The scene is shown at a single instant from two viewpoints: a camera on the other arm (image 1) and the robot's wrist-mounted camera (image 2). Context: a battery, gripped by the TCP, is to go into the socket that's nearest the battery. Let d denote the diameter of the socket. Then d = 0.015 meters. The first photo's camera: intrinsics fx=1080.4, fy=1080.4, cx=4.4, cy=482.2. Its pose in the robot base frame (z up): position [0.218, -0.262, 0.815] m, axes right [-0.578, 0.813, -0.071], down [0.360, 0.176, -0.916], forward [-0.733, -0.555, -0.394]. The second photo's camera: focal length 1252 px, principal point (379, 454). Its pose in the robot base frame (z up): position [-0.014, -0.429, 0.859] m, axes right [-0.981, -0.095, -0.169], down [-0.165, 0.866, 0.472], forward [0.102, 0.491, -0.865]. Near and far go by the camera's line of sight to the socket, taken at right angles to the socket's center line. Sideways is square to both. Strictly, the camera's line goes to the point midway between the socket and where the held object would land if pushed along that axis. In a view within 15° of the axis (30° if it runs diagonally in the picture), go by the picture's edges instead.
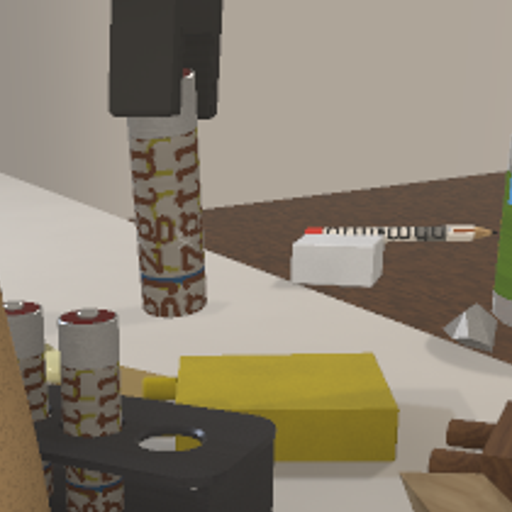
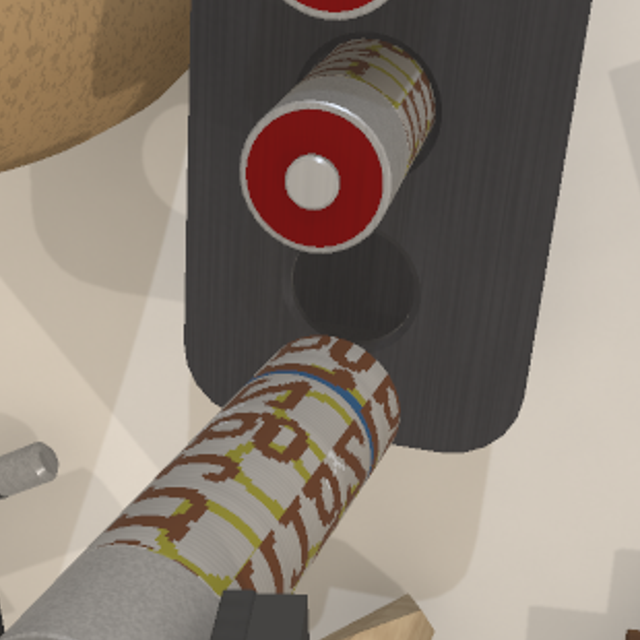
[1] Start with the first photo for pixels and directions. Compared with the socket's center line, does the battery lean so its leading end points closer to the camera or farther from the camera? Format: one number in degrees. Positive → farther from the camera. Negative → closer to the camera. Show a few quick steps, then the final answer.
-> If it were straight, the battery would be seen about 76° from end-on
It's seen about 68° from end-on
Its back end leans 76 - 68 = 8° closer to the camera, so its leading end points farther from the camera
Answer: 8
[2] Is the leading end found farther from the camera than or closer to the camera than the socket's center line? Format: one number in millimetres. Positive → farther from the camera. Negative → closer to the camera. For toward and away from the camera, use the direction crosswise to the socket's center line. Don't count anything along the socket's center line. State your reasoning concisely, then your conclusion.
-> The first photo: leading end at (174, 306), socket at (170, 438)
The second photo: leading end at (331, 402), socket at (350, 289)
Let g be the gap along the axis, d the offset away from the first photo's camera, and s the offset to the right in the first photo
s ≈ 1.3 mm
In the first photo it looks 29.6 mm out along the axis: 0.93 g + 0.36 d = 29.6
In the second photo it looks 10.5 mm out along the axis: 0.4 g - 0.69 d + 0.61 s = 10.5
Solving: g = 30.4 mm, d = 3.6 mm
Answer: 3.6
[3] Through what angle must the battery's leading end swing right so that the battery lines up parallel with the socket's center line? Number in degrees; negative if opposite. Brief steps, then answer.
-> Leading end at (174, 306)
30 mm back along its center line: (165, 173)
If it were straight, that would be at (173, 169)
The difference has a component of 8.0 px left
At about 4.75 px/mm, that's 8.0 / 4.75 = 1.7 mm
Its back end leans asin(1.7 / 30) = 3° that way, so its leading end points right
Answer: -3
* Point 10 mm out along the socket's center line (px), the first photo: (170, 397)
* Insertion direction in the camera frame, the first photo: [0.07, 0.92, 0.39]
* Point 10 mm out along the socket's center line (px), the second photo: (333, 321)
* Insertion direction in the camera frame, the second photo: [0.17, -0.47, 0.87]
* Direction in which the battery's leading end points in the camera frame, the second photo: [0.30, -0.45, 0.84]
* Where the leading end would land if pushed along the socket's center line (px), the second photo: (383, 290)
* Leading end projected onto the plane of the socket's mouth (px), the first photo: (175, 432)
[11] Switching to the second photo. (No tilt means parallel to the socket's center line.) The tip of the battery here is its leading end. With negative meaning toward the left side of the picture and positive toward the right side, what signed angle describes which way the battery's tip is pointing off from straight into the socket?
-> +7°
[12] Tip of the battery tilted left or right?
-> Right
